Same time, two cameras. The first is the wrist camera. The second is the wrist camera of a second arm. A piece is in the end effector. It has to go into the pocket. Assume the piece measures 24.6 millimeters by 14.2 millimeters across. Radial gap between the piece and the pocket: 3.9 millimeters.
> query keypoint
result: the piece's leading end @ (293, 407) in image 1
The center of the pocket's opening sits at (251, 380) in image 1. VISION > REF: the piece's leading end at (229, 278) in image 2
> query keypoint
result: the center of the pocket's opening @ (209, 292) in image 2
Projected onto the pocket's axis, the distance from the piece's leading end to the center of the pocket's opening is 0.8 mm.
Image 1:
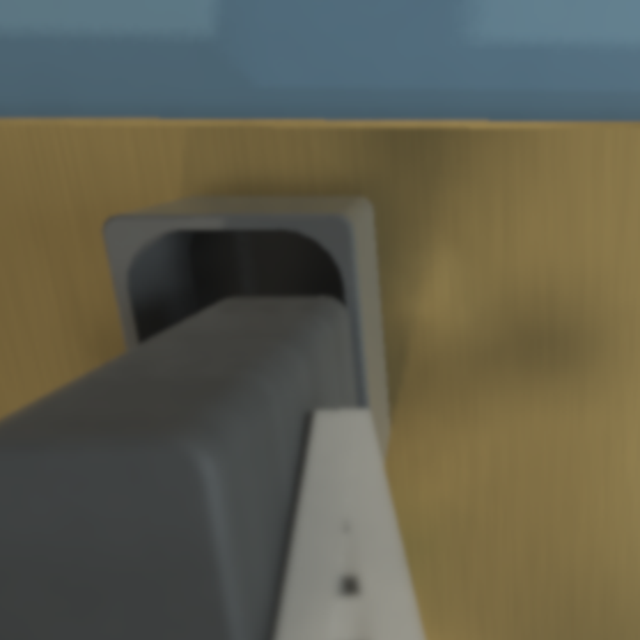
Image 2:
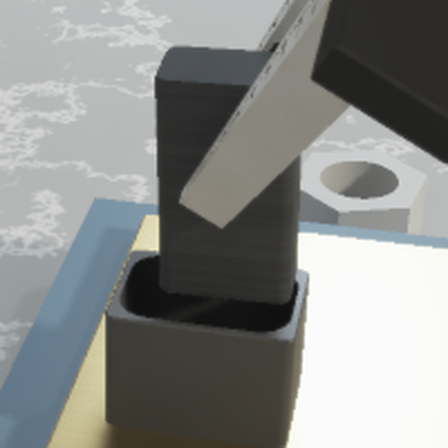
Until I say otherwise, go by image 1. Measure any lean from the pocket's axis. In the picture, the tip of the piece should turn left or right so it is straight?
left

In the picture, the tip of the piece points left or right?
right

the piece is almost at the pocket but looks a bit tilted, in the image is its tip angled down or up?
its tip is angled down.

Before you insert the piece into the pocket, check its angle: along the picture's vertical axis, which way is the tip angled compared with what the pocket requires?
Down

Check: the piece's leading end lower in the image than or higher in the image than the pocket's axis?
lower

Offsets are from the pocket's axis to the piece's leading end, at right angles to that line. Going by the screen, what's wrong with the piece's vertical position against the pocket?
It's low

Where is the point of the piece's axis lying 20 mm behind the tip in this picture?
(240, 475)

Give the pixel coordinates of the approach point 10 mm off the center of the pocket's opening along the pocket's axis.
(228, 410)

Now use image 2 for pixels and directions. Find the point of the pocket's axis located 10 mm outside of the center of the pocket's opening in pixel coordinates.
(211, 247)

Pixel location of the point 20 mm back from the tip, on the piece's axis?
(229, 189)

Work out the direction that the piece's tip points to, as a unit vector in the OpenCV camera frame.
[0.06, 0.83, 0.56]

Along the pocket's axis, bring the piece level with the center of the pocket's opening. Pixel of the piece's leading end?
(229, 282)

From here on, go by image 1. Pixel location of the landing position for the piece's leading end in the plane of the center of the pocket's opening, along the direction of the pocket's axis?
(294, 404)
